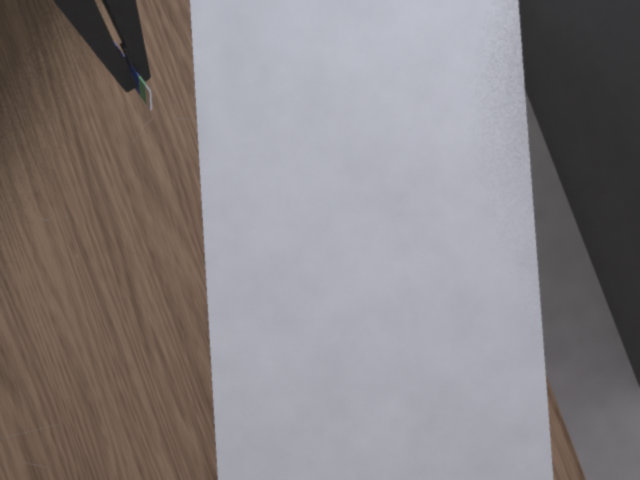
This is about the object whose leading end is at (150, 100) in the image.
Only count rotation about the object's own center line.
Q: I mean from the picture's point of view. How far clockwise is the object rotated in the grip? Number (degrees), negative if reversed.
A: +5
